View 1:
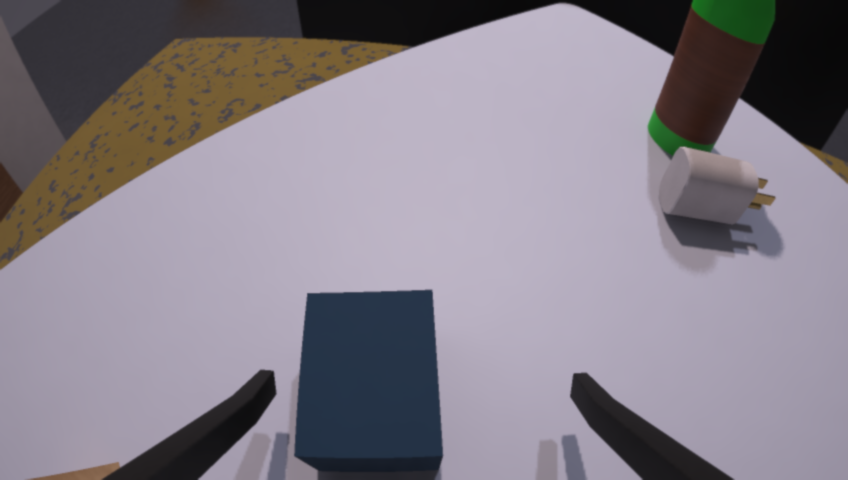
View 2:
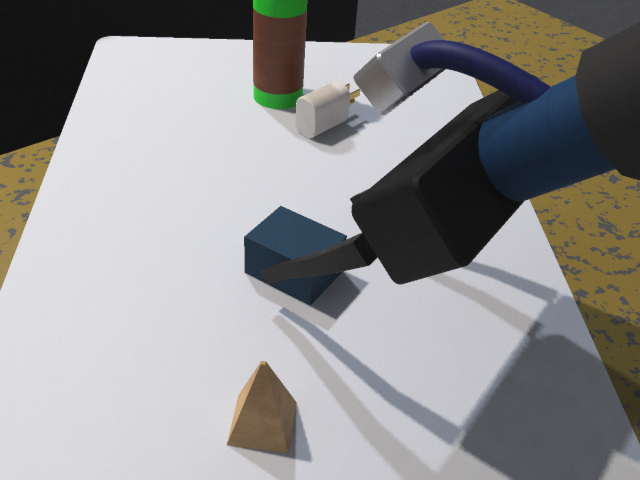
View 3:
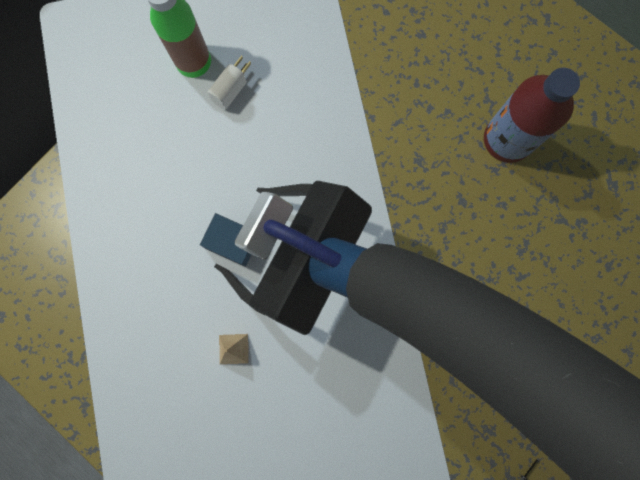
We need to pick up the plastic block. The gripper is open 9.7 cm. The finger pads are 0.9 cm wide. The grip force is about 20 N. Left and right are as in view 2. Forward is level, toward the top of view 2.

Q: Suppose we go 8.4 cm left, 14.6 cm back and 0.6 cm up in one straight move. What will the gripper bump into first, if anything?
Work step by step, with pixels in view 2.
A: Path of the gripper's tip: (313, 237) to (153, 399)
Height above the table: 2.2 cm to 2.8 cm
After 4.5 cm, a finger hits the plastic block at (341, 233).
Answer: The plastic block
